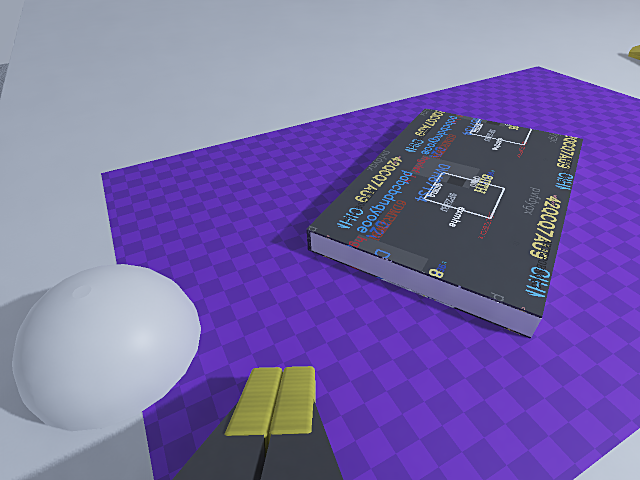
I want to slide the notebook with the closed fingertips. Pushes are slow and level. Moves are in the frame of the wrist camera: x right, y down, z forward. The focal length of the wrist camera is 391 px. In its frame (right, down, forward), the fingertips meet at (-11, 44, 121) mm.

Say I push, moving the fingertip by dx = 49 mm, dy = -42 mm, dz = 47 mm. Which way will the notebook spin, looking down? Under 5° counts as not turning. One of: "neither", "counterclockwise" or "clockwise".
neither
